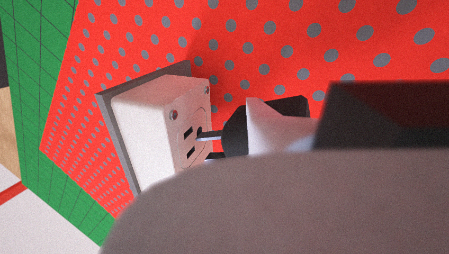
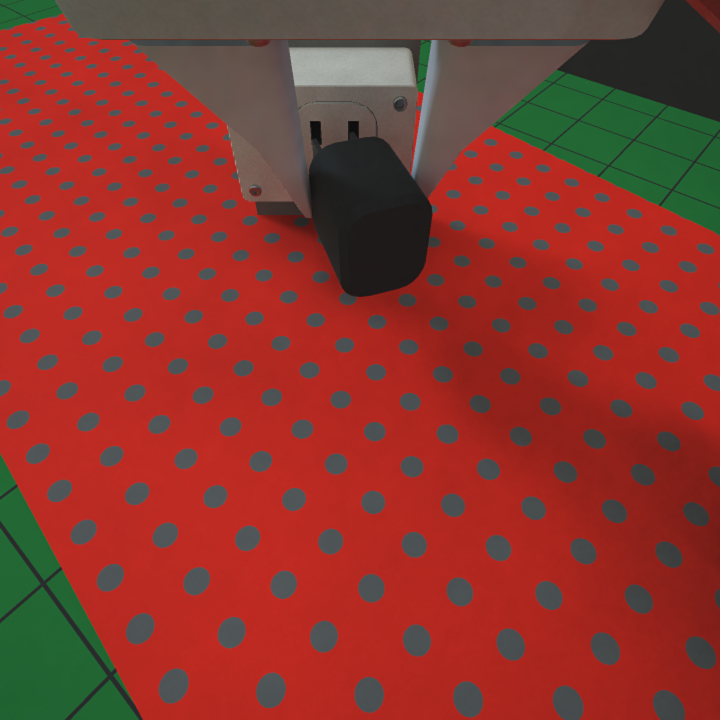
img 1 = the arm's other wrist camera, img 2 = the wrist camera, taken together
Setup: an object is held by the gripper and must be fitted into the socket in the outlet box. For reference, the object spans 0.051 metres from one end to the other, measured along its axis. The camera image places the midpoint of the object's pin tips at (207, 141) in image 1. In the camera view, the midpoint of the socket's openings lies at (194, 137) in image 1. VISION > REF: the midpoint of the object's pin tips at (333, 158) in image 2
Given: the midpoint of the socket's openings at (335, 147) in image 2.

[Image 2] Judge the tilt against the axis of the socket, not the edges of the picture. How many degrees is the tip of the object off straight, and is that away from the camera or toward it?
2°, away from the camera
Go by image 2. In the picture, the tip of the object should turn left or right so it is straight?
right
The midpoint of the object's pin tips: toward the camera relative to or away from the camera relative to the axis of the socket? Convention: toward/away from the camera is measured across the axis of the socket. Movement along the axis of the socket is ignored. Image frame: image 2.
Toward
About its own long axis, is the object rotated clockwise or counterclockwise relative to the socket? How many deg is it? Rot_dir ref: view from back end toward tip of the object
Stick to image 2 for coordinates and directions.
0 deg
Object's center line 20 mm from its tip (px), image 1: (241, 138)
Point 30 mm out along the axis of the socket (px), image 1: (247, 149)
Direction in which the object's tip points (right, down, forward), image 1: [-0.88, 0.11, 0.47]
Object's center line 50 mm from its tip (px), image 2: (386, 252)
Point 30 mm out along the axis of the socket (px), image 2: (332, 200)
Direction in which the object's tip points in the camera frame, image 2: [-0.33, -0.76, 0.57]
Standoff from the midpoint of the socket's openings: 8.1 mm
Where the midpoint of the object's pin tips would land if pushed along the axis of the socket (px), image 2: (334, 145)
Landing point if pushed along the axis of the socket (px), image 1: (193, 138)
